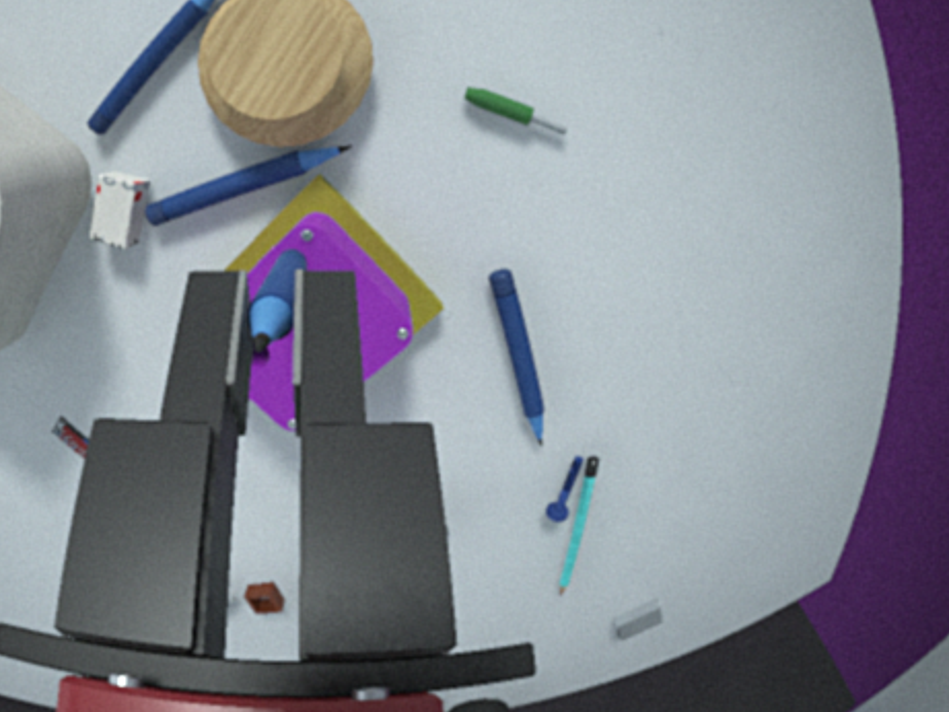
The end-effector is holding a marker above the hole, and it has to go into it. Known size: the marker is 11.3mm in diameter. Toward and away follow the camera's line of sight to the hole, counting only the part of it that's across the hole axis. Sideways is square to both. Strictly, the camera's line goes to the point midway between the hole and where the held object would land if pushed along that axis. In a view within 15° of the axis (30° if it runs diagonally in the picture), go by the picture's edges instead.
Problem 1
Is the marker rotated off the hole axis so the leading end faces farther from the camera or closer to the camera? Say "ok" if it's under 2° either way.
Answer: Farther
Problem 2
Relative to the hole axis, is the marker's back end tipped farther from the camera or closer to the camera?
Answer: Closer
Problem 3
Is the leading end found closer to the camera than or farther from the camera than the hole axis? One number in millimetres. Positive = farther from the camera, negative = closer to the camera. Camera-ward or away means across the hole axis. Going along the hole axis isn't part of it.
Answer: -42
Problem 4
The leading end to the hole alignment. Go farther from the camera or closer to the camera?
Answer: Farther
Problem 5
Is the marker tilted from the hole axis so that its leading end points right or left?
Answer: Left
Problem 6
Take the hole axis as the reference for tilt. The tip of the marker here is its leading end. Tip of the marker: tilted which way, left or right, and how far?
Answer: 3° to the left
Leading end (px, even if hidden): (292, 263)
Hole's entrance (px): (254, 354)
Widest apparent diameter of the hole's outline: 32 px
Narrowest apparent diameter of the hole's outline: 29 px
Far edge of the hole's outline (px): (246, 366)
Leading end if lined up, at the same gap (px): (252, 356)
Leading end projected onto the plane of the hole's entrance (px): (293, 261)
